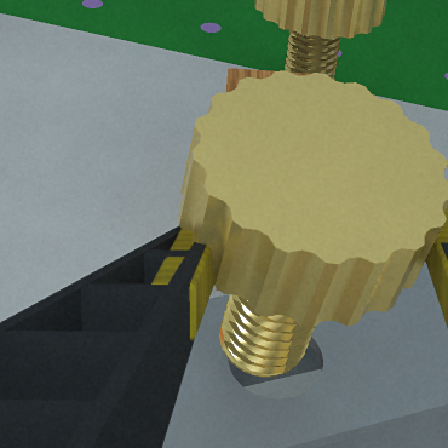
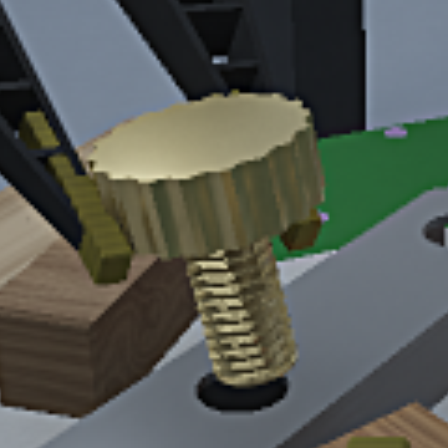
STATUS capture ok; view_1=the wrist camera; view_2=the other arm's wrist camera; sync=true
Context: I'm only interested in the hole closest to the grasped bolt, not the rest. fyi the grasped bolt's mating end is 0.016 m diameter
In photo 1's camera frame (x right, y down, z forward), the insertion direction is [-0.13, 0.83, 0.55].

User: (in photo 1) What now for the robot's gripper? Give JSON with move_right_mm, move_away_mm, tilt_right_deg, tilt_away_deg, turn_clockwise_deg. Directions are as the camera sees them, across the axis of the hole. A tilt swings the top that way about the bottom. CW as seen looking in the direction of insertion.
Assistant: {"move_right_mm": 2.9, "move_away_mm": -0.4, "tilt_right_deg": -7, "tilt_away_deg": 6, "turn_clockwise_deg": 0}
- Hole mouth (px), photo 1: x=276, y=358
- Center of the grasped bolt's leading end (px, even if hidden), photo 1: x=262, y=339
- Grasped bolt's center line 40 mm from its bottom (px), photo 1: x=315, y=186
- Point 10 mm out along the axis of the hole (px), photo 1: x=281, y=320
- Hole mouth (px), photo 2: x=242, y=387
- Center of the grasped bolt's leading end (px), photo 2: x=256, y=365
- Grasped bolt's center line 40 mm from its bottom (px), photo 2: x=208, y=167
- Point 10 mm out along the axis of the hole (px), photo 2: x=239, y=341
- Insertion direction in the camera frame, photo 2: [-0.03, 0.88, 0.46]
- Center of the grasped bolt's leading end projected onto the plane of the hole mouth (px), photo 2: x=257, y=384
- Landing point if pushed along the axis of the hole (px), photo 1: x=260, y=354
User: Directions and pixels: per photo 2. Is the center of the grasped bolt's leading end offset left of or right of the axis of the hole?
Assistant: Right
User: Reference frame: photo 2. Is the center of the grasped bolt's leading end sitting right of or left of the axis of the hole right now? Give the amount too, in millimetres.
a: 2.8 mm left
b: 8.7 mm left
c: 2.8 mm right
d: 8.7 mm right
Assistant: c
